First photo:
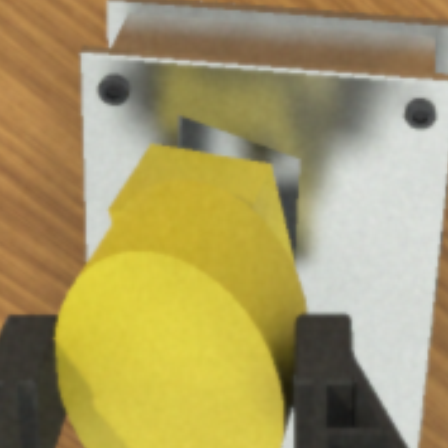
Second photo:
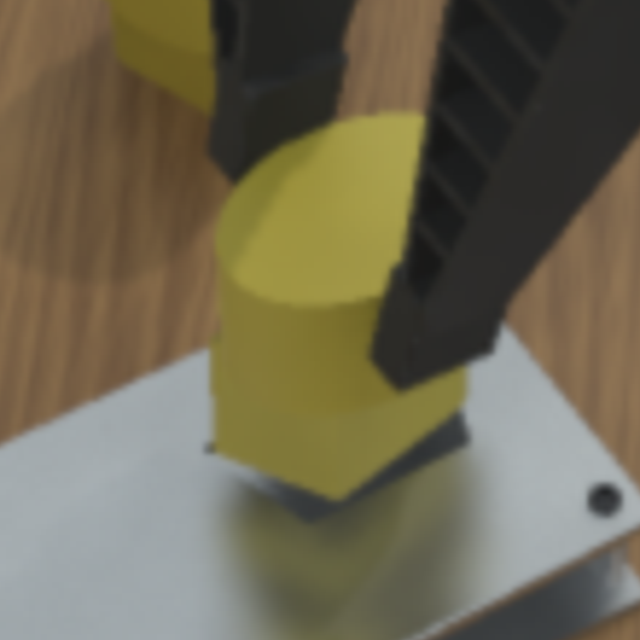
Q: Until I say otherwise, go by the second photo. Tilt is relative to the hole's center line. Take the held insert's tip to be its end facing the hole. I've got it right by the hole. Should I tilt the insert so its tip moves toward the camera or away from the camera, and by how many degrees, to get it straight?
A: Tip away from the camera, 7°
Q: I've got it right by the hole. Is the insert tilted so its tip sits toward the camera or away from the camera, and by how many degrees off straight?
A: Tip toward the camera, 7°
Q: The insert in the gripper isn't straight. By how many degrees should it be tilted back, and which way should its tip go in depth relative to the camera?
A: 7°, tip away from the camera
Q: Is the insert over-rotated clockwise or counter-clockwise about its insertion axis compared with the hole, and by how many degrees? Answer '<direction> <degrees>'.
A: counter-clockwise 15
